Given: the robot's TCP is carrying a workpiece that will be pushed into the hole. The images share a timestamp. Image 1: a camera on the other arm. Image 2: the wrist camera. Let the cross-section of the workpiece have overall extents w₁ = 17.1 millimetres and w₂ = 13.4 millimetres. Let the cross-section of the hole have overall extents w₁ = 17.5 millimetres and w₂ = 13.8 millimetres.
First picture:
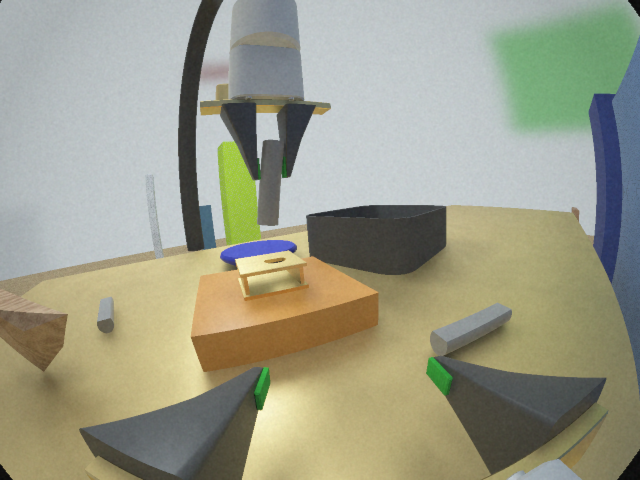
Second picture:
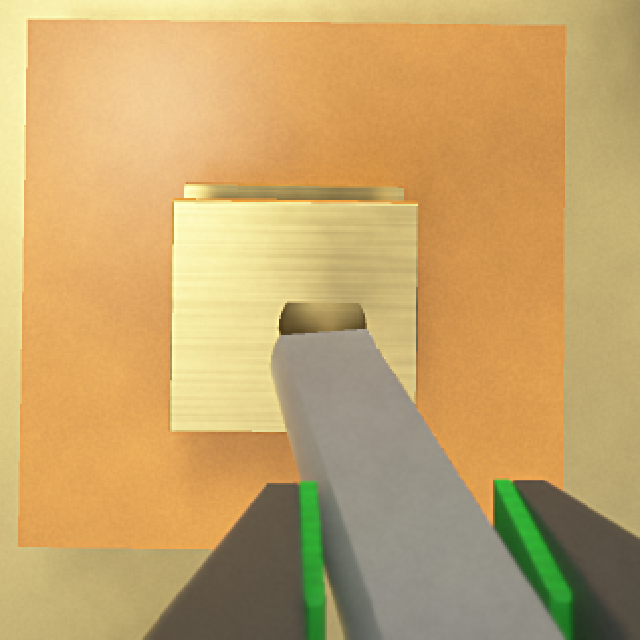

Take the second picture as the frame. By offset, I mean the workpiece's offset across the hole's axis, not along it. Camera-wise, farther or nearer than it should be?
Nearer

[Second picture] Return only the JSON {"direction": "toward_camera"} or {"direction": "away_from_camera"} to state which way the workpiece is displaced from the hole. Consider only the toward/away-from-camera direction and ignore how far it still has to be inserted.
{"direction": "toward_camera"}

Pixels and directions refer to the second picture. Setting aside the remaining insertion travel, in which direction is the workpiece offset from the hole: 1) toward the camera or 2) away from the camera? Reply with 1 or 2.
1

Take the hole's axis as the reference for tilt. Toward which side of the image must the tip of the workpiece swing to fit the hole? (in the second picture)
Right

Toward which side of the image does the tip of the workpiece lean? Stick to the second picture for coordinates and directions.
Left

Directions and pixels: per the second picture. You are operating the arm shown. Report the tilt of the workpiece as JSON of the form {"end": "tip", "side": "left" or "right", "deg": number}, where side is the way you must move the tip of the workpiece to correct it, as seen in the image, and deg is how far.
{"end": "tip", "side": "right", "deg": 8}

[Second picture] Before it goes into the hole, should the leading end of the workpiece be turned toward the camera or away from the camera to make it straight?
away

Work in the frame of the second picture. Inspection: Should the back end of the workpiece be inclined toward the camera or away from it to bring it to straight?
The back end should be inclined 3° toward the camera.

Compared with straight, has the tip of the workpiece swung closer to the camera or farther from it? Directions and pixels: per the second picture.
closer

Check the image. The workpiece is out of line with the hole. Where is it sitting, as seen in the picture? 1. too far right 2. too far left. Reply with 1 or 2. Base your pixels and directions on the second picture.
2
